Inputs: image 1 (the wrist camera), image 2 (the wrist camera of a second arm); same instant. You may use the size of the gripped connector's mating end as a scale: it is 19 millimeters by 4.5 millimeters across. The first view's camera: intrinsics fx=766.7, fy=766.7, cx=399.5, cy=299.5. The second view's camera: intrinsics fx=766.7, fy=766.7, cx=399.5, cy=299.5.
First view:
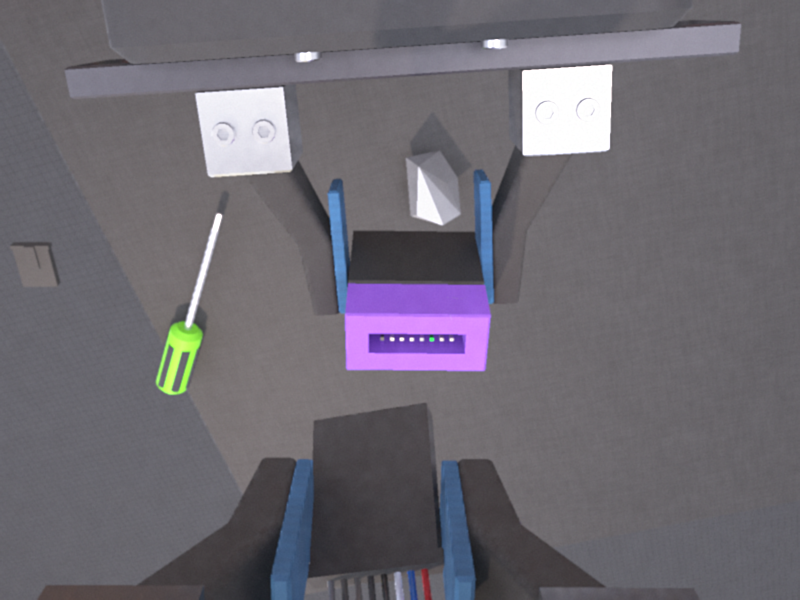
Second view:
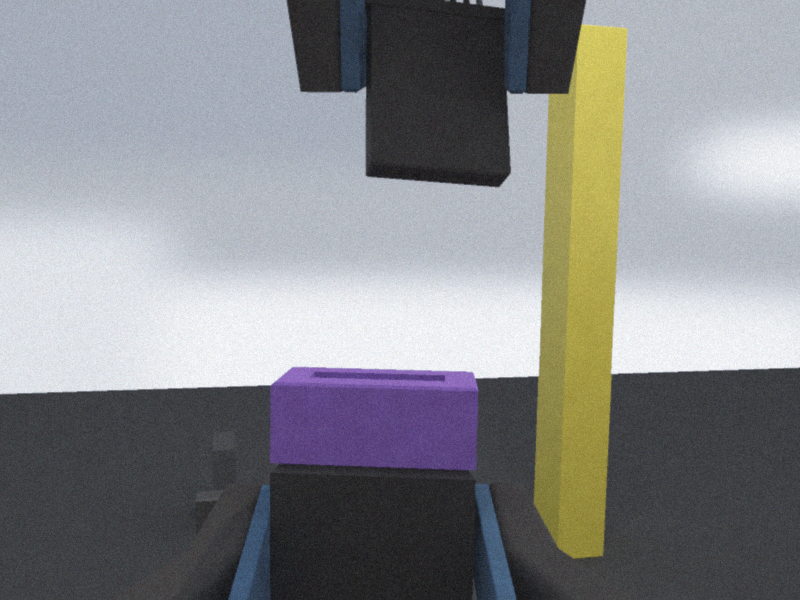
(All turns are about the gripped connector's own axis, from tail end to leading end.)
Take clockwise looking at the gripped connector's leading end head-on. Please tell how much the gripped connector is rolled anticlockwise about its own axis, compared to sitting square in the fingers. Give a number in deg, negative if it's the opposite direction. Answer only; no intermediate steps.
-15
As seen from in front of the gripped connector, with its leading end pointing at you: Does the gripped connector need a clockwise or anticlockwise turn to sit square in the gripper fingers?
anticlockwise
